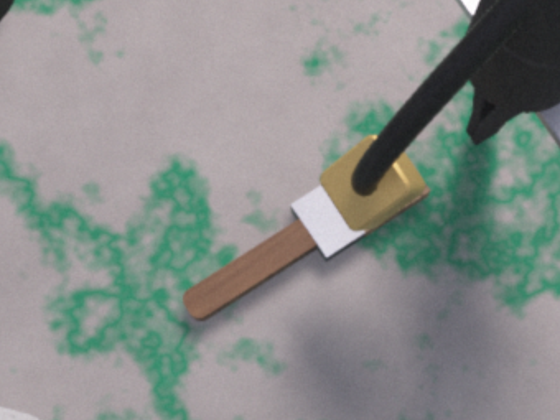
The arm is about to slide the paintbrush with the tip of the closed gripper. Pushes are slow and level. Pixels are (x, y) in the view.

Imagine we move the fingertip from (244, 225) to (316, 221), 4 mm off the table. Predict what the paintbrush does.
It slides along with almost no turn.
